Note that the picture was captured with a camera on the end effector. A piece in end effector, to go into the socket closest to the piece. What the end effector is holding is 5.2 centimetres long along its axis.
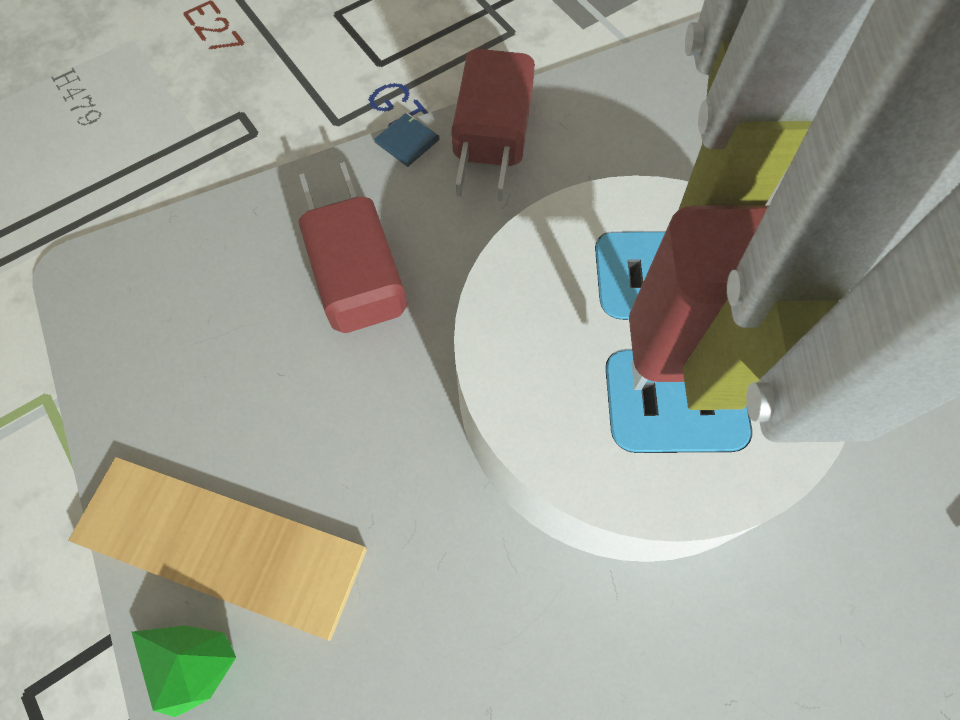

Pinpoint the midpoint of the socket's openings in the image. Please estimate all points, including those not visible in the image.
[677, 398]

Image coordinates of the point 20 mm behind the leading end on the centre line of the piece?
[692, 336]

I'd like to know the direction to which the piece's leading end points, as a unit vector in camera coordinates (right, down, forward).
[-0.01, 0.40, 0.92]

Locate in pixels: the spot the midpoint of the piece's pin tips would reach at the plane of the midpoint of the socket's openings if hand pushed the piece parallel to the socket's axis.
[654, 395]

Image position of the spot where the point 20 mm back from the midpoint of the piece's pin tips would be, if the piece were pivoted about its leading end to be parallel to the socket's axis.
[690, 336]

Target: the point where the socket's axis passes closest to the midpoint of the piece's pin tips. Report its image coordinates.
[690, 380]

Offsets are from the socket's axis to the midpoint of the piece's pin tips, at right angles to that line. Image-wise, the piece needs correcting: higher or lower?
Lower

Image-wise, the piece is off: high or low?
High

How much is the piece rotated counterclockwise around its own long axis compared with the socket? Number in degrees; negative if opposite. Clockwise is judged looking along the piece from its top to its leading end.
0.1

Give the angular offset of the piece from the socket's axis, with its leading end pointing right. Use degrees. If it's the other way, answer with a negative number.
-0.8
